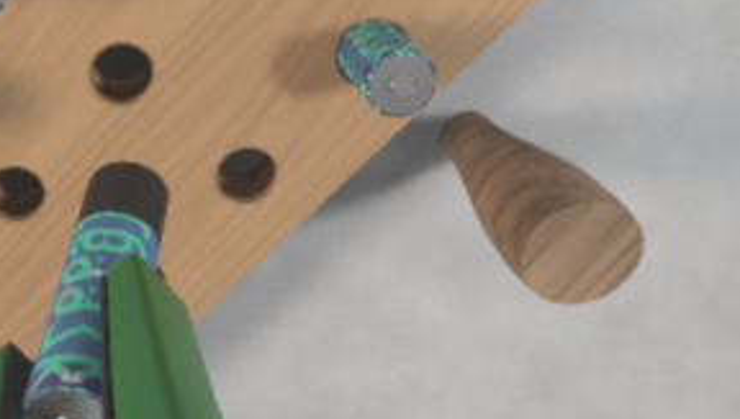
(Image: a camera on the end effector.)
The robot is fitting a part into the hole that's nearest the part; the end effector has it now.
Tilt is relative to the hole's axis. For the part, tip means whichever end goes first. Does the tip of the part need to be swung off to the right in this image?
No.

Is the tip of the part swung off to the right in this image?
Yes.

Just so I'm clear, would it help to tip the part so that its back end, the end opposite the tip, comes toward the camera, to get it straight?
Yes

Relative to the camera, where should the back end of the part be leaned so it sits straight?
Toward the camera

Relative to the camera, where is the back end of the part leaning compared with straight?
Away from the camera
